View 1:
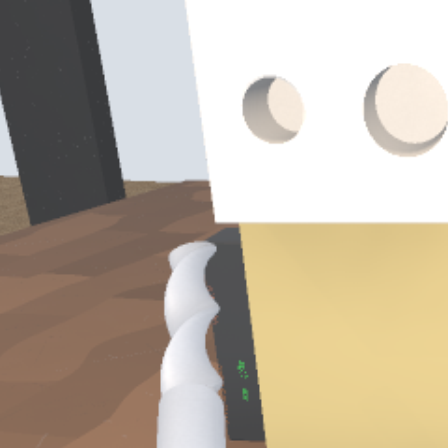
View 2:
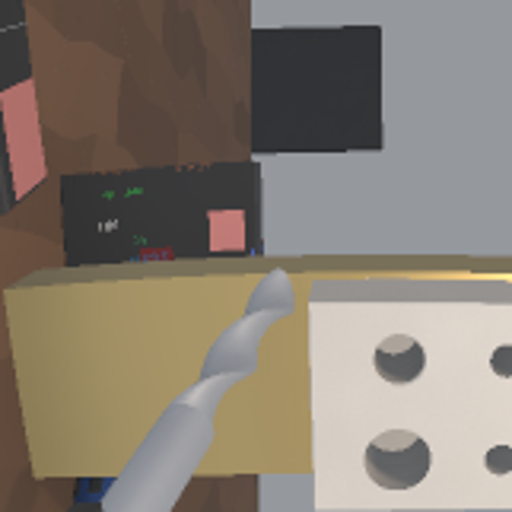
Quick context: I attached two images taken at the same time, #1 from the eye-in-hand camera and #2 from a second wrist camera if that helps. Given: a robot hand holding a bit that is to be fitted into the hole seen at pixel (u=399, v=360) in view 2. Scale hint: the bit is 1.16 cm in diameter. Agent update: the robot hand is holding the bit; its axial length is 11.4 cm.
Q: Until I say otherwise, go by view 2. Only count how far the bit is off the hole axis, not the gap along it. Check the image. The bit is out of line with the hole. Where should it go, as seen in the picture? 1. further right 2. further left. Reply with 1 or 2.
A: 1
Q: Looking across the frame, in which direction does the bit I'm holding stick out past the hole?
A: To the left.
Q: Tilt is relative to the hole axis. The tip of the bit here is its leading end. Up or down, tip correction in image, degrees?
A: Down 13.4°
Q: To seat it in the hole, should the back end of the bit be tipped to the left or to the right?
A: right
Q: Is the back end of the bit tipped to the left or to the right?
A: left
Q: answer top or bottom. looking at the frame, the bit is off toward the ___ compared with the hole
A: top
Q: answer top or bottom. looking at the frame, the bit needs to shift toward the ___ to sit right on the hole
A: bottom
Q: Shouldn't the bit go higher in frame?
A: No
